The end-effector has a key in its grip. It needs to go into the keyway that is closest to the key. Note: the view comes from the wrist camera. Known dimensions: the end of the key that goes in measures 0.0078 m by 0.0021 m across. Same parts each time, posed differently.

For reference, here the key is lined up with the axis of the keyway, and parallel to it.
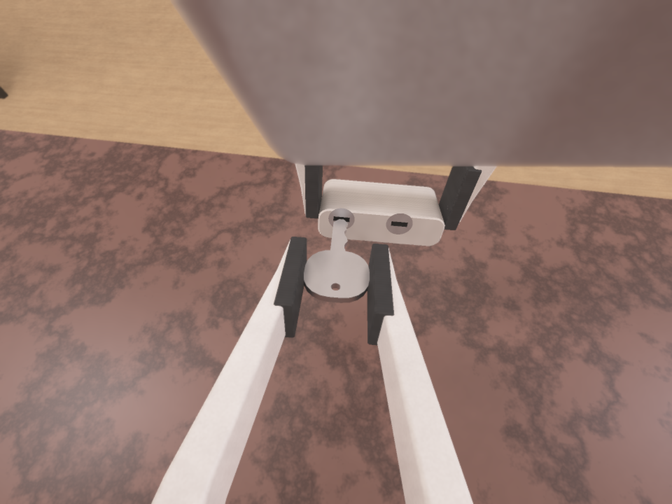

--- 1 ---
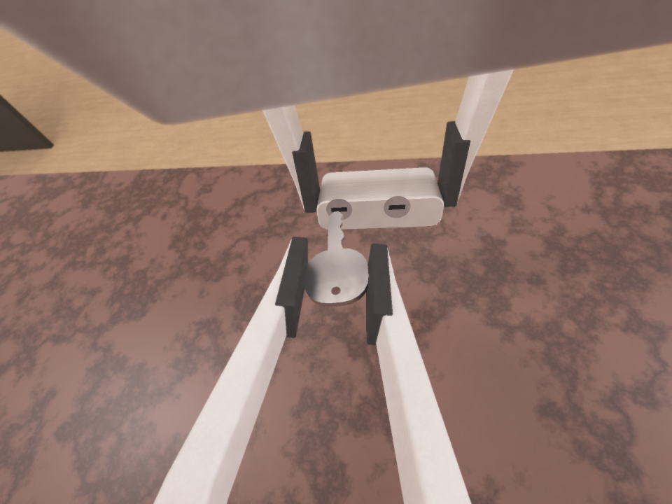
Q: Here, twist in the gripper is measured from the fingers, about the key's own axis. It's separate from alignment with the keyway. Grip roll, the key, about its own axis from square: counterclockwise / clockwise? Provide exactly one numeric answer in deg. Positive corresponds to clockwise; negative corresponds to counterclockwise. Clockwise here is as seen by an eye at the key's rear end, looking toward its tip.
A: -12.8
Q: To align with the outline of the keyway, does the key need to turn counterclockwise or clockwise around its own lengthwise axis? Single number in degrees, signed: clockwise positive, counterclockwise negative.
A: 4.4
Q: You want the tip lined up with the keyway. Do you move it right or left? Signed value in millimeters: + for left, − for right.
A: -1.2
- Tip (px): [336, 213]
